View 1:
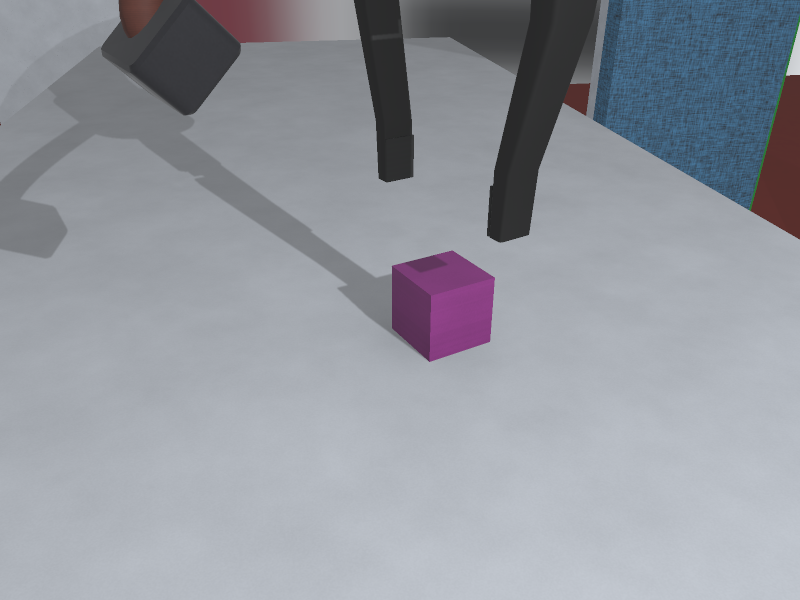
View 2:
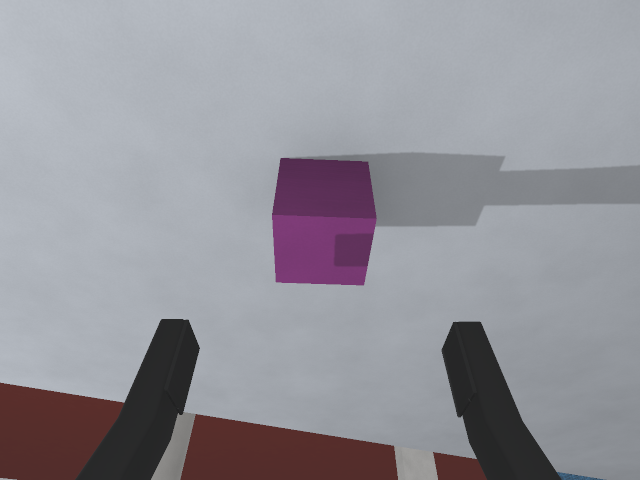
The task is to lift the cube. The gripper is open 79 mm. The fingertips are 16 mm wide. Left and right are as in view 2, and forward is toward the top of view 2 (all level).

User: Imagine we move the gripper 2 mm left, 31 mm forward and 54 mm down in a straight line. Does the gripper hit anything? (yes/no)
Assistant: no
